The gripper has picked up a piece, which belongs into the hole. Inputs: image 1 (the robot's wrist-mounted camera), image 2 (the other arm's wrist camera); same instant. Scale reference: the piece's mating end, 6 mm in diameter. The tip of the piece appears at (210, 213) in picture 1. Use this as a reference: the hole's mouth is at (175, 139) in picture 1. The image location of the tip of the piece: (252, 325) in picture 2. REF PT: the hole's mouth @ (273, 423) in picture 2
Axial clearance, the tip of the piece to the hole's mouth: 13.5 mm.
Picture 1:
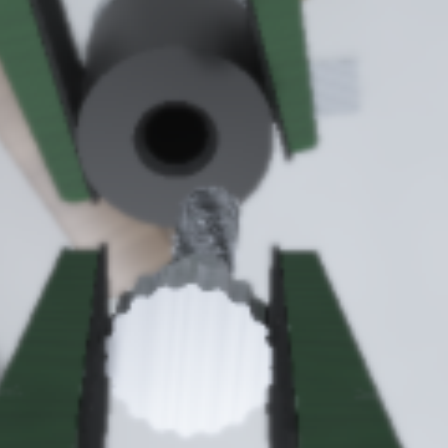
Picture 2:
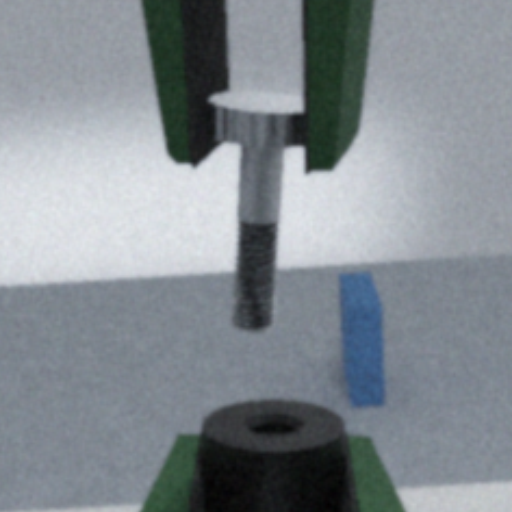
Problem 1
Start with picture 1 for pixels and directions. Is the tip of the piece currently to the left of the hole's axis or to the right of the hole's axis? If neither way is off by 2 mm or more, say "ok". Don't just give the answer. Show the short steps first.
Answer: Leading end at (210, 213), hole at (175, 139)
Gap along the axis ≈ 13.5 mm
Pushed straight in, it lands at (209, 153)
Its miss has a component of 33.5 px right
Scale that way ≈ 9.93 px/mm
Offset = 33.5 / 9.93 = 3.4 mm
=> right
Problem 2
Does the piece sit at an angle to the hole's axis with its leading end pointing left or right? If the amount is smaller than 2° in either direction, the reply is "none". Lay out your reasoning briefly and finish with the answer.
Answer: Leading end at (210, 213)
20 mm back along its center line: (196, 308)
If it were straight, that would be at (212, 315)
The difference has a component of 15.8 px left
At about 11.45 px/mm, that's 15.8 / 11.45 = 1.4 mm
Its rear end leans asin(1.4 / 20) = 4° that way, so its leading end points right
=> right
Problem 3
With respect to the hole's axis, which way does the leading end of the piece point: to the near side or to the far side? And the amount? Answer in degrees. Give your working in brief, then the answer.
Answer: If it were straight, the piece would be seen about 27° from end-on
It's seen about 25° from end-on
Its rear end leans 27 - 25 = 2° to the near side, so its leading end points to the far side
=> far side, 2°
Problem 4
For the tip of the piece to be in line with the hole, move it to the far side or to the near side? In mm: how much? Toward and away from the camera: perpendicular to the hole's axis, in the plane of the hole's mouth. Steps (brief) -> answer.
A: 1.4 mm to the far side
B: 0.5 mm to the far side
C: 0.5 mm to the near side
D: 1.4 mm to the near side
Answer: Picture 1: leading end at (210, 213), hole at (175, 139)
Picture 2: leading end at (252, 325), hole at (273, 423)
Let g be the gap along the axis, d the offset away from picture 1's camera, and s the offset to the right in picture 1
s ≈ 3.4 mm
In picture 1 it looks 6.9 mm out along the axis: 0.42 g + 0.91 d - 0.02 s = 6.9
In picture 2 it looks 13.4 mm out along the axis: 0.93 g + 0.35 d + 0.09 s = 13.4
Solving: g = 13.6 mm, d = 1.4 mm
=> D
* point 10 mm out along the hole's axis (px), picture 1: (175, 182)
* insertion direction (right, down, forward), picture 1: [0.00, -0.50, 0.87]
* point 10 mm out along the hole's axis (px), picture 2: (273, 355)
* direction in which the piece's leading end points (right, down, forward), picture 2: [-0.06, 0.89, 0.45]
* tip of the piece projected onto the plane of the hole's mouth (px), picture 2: (253, 418)
